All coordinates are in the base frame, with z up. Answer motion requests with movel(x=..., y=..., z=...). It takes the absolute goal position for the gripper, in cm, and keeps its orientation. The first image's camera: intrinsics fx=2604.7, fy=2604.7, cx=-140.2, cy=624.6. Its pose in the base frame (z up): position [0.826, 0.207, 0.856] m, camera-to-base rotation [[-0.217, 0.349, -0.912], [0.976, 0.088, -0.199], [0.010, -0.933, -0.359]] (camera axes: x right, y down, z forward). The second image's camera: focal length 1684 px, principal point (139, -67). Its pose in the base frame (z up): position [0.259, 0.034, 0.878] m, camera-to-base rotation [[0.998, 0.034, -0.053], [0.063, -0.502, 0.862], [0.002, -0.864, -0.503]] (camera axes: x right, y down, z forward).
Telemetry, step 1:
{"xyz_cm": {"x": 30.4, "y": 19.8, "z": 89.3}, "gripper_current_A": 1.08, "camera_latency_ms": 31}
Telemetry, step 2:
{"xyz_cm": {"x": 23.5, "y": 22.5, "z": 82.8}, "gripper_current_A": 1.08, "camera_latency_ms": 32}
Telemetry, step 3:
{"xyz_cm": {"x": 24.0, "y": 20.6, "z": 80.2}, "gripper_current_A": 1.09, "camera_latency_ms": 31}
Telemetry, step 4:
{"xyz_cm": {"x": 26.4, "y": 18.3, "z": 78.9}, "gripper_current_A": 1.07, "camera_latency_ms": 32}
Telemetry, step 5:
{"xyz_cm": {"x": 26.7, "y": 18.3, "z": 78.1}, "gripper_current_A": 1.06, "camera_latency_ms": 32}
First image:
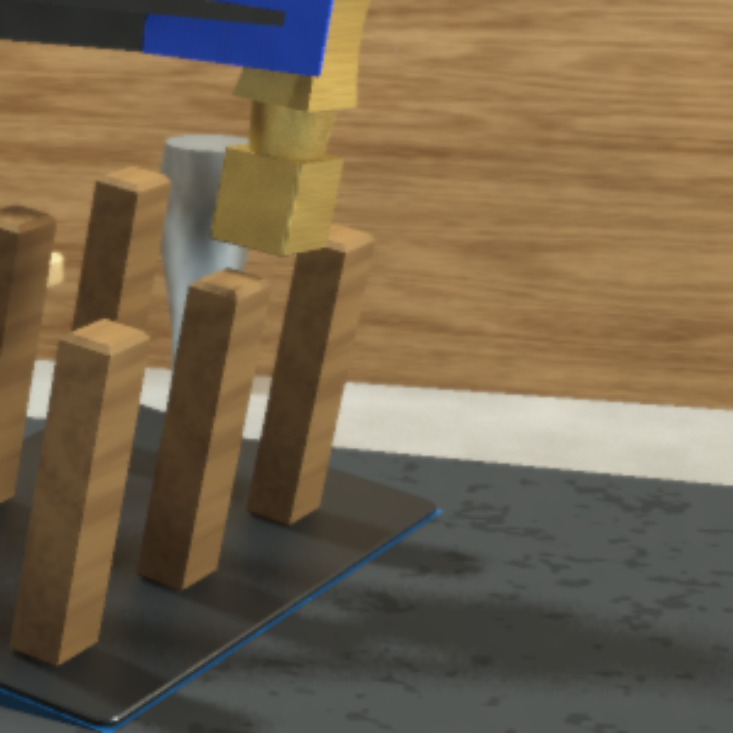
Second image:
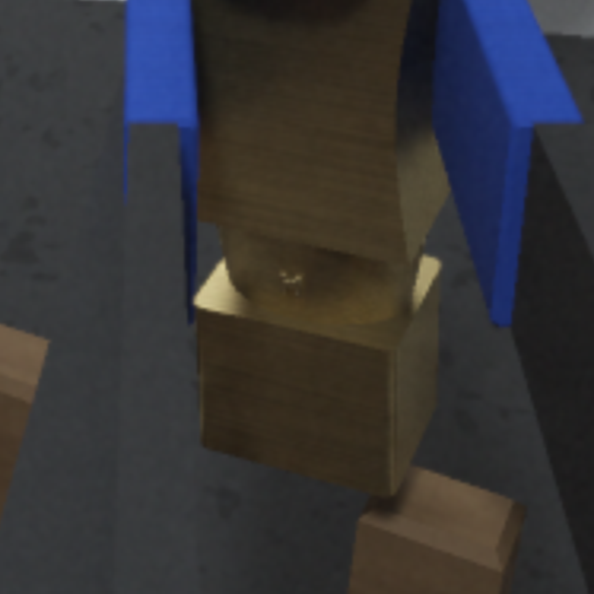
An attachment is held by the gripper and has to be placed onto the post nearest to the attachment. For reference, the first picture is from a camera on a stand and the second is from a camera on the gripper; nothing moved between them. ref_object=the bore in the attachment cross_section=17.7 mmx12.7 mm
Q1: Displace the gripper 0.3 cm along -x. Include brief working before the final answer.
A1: Now at {"x": 26.7, "y": 18.3, "z": 78.1}
Move by {"x": -0.3, "y": 0.0, "z": 0.0}
x: 26.7 - 0.3 = 26.4
y: 18.3 + 0.0 = 18.3
z: 78.1 + 0.0 = 78.1
So: movel(x=26.4, y=18.3, z=78.1)
